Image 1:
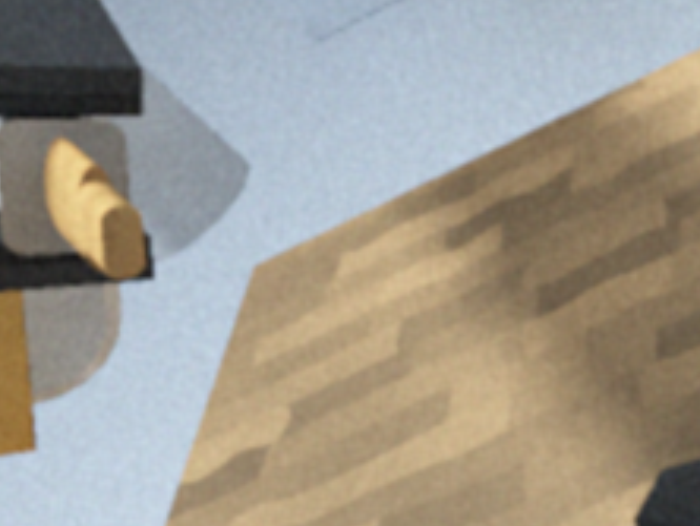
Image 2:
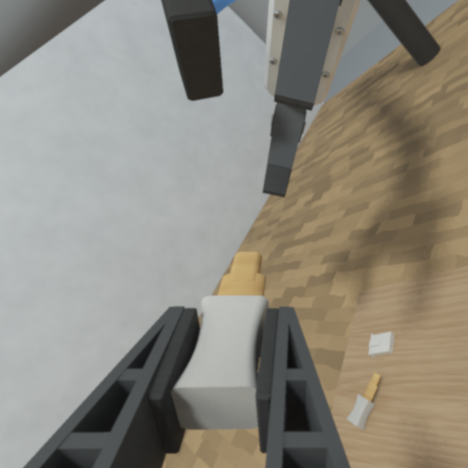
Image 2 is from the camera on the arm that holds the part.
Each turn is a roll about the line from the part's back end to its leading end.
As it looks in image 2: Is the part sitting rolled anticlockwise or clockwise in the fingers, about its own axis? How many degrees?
0 degrees
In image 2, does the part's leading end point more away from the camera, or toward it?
Away
